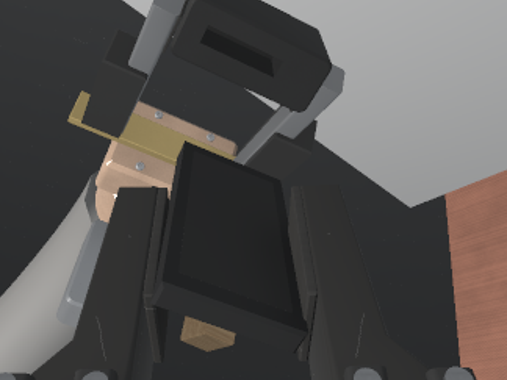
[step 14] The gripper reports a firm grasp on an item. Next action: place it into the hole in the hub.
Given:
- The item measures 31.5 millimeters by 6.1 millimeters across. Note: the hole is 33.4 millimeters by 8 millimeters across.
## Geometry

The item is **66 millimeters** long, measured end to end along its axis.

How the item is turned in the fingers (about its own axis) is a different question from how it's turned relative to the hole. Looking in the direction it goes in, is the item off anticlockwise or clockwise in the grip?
clockwise
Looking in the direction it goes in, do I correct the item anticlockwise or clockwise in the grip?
anticlockwise
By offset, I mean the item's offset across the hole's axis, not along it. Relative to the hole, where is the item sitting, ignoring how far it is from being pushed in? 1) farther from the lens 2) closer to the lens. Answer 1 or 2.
1
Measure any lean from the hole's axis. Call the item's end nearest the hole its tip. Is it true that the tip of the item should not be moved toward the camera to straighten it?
No
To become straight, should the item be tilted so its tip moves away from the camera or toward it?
It should be tilted so its tip moves toward the camera.
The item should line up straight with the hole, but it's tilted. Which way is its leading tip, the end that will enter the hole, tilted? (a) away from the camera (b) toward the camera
a
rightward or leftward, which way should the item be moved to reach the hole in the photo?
rightward
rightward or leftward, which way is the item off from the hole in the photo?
leftward
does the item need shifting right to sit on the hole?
yes
